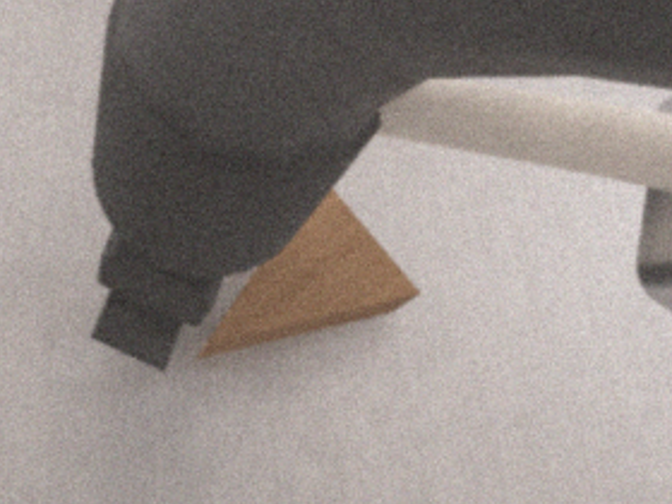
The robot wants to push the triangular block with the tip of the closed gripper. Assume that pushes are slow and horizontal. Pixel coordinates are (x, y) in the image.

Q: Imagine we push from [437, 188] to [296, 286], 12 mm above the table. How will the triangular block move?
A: It slides along with almost no turn.
